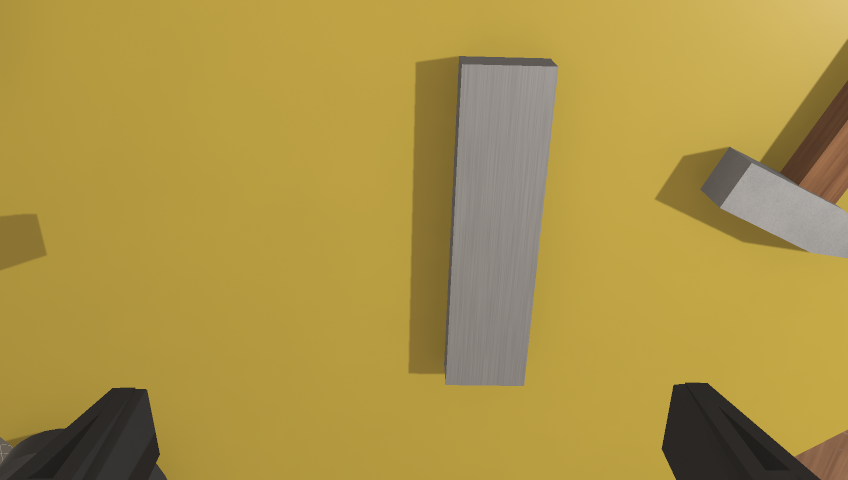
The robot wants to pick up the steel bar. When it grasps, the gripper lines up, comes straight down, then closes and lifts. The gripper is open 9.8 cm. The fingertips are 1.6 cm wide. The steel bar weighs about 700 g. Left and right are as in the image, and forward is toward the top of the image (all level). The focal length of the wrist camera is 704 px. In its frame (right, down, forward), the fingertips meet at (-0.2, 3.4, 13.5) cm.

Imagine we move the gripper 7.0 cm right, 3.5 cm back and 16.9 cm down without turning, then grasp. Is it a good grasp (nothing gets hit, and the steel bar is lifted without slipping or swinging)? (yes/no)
no

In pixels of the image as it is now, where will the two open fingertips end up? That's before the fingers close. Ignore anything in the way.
(459, 228) and (685, 227)

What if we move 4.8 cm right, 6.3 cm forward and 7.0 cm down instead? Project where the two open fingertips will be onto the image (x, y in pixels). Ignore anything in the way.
(406, 24) and (804, 25)

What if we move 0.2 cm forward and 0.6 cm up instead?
(144, 431) and (680, 426)

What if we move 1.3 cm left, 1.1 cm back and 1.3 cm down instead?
(120, 422) and (578, 417)
